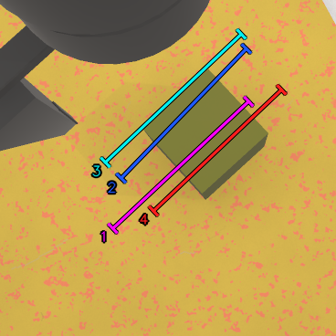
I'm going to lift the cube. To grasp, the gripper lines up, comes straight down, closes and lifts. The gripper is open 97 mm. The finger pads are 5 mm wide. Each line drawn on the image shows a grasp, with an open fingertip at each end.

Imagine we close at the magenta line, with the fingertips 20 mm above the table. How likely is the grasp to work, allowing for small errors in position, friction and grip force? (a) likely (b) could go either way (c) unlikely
a
